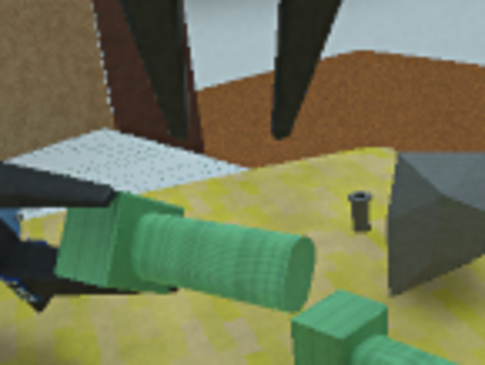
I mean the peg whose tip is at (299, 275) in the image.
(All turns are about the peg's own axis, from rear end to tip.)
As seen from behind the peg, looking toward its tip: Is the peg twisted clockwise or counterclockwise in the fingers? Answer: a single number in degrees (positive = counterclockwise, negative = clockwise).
-31
